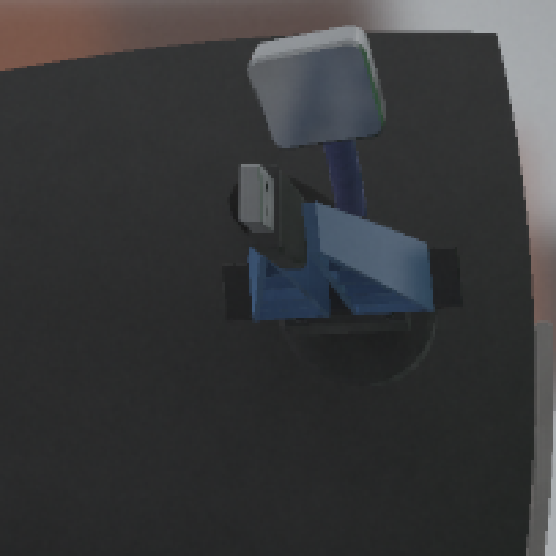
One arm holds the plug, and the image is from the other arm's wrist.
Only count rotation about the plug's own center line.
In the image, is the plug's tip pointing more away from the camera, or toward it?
Toward
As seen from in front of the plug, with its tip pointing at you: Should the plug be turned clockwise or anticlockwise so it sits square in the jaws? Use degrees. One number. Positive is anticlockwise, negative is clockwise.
6.5
